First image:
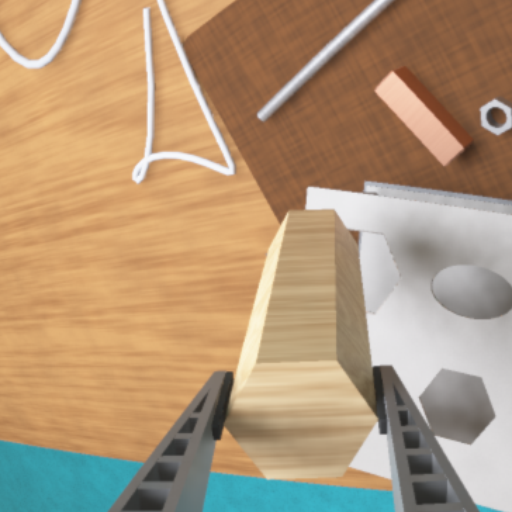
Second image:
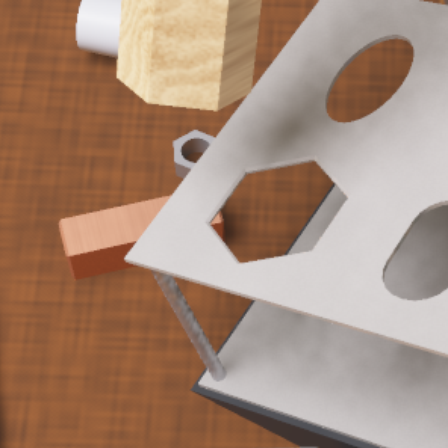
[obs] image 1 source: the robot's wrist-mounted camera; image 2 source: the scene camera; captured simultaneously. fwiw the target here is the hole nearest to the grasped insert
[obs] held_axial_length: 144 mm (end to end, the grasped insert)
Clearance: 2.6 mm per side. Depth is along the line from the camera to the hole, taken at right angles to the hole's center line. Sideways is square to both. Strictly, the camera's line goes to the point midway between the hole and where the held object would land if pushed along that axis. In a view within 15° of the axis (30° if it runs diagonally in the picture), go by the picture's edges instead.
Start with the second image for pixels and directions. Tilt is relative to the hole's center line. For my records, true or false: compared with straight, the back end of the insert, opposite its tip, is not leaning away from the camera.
False
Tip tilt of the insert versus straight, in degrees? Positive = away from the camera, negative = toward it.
-13°
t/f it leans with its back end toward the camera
false
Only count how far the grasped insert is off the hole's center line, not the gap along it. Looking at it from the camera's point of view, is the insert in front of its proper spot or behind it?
behind
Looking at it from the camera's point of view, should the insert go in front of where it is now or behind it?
front
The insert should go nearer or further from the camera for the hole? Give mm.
Nearer, 12.3 mm.
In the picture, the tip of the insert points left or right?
left
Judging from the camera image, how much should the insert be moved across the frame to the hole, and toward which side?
9.3 mm toward the right
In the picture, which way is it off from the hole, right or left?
left
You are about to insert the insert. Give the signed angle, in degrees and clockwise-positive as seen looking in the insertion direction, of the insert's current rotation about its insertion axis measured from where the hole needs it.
-5°
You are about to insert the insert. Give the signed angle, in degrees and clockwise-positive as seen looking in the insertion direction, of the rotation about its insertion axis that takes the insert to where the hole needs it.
+5°
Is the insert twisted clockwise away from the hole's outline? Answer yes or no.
No
